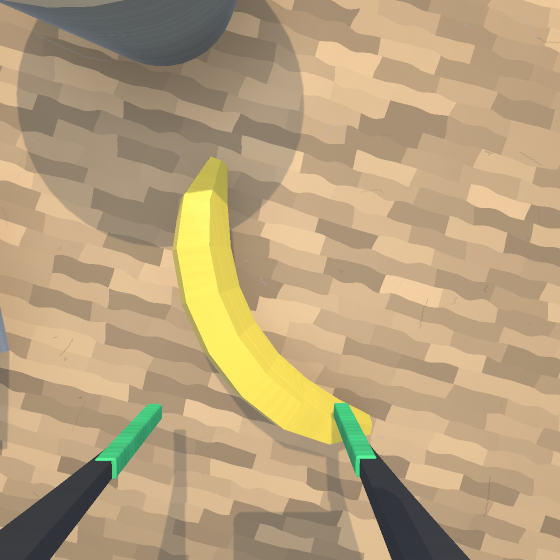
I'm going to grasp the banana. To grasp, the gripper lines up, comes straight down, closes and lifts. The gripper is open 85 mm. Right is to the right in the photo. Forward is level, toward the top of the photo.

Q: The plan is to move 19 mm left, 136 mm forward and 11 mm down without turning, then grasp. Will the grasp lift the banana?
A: No

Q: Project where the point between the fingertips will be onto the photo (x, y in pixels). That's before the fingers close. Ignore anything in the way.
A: (212, 142)

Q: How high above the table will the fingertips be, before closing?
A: 19 mm

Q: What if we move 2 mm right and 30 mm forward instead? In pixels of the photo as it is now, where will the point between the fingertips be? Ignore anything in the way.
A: (252, 350)

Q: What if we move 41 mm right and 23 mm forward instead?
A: (331, 366)

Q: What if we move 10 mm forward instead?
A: (248, 392)
